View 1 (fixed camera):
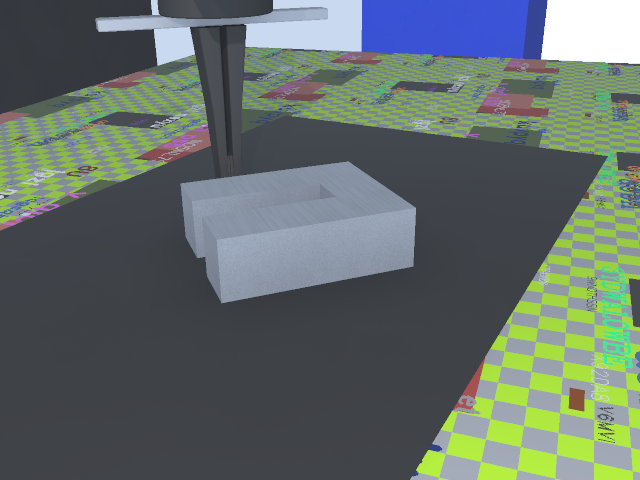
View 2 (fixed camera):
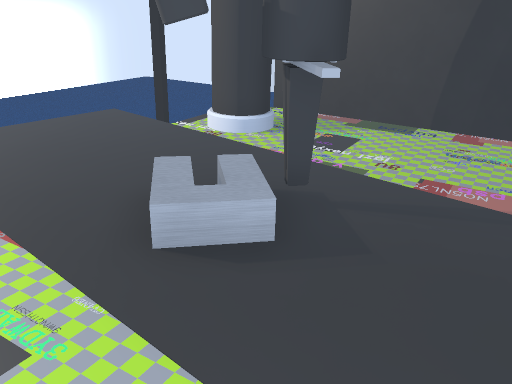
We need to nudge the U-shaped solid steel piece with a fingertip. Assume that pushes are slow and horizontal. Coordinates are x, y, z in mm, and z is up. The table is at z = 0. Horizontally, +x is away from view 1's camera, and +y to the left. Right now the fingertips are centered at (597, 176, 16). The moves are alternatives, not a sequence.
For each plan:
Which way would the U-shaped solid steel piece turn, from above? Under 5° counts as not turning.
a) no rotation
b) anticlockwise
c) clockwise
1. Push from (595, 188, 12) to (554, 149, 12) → a
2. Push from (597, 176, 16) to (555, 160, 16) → b
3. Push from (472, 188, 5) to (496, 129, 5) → b
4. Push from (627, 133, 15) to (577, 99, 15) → c
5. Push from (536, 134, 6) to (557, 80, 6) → a
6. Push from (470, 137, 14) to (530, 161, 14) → c
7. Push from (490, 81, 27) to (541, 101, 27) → b
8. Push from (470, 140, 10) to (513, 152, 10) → c
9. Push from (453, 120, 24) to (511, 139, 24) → c
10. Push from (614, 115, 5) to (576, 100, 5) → c
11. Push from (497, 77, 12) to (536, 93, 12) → b
